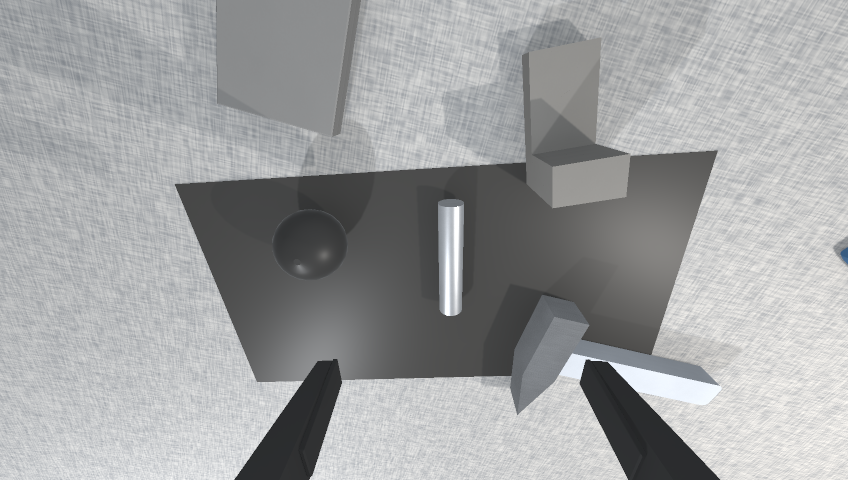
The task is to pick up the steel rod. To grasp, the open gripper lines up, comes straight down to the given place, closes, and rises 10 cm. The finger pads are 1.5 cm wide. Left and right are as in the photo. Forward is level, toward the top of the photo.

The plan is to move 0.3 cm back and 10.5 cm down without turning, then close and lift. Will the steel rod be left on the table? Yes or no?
Yes

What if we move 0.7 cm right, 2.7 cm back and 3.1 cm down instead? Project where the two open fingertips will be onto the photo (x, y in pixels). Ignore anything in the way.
(371, 361) and (559, 361)

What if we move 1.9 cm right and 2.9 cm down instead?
(390, 327) and (594, 327)

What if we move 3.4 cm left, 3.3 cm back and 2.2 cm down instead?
(298, 379) and (490, 380)

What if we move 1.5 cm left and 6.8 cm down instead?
(345, 286) and (511, 285)

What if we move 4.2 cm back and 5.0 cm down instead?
(368, 356) and (533, 356)

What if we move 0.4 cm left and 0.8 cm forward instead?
(330, 357) and (577, 357)

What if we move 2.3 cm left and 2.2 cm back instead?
(298, 401) and (522, 403)
